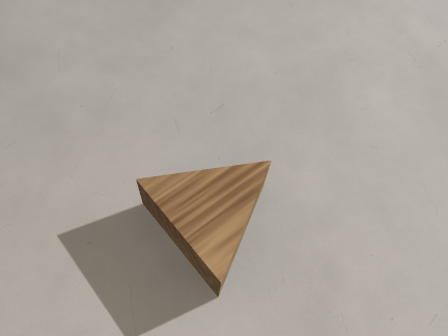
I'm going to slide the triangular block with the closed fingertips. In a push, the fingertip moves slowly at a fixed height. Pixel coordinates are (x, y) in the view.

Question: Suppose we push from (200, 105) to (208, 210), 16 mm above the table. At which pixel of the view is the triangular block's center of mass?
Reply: (209, 215)

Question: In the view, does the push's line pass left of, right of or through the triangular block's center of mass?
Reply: Through it

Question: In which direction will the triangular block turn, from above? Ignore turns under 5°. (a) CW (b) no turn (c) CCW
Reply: b
